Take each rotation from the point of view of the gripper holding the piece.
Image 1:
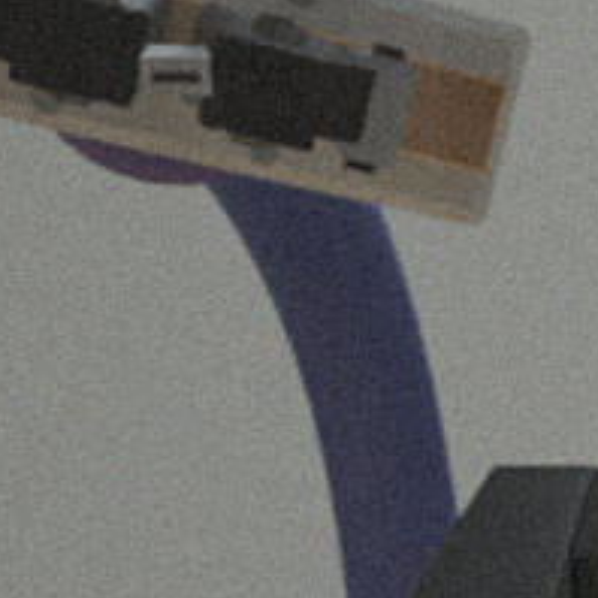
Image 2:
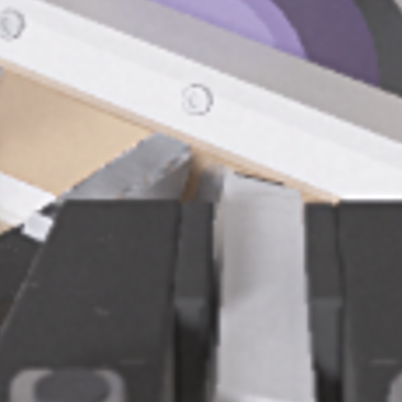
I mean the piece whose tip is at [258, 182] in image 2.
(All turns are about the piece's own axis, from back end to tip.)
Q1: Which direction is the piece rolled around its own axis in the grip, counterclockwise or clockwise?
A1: Clockwise
